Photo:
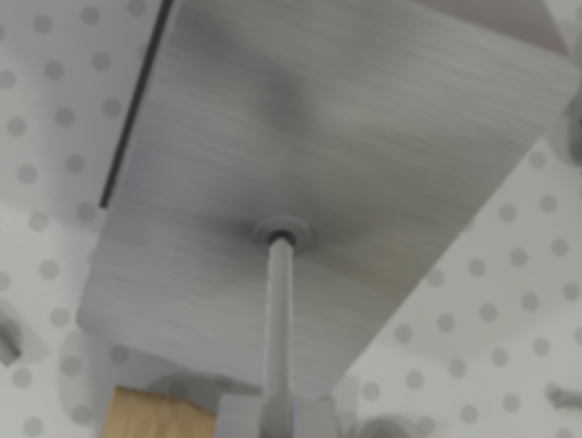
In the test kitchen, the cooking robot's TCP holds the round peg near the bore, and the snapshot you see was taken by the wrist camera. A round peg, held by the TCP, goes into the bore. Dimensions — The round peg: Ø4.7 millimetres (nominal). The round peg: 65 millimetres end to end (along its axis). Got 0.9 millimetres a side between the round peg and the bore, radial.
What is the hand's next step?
It's lined up and straight, so slide it straight in.
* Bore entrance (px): (281,240)
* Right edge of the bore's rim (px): (296,240)
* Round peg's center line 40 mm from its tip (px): (276,396)
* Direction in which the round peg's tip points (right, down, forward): [0.15, -0.69, 0.71]

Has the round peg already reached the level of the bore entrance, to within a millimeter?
Yes
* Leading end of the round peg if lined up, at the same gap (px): (281,241)
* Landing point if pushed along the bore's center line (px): (281,240)
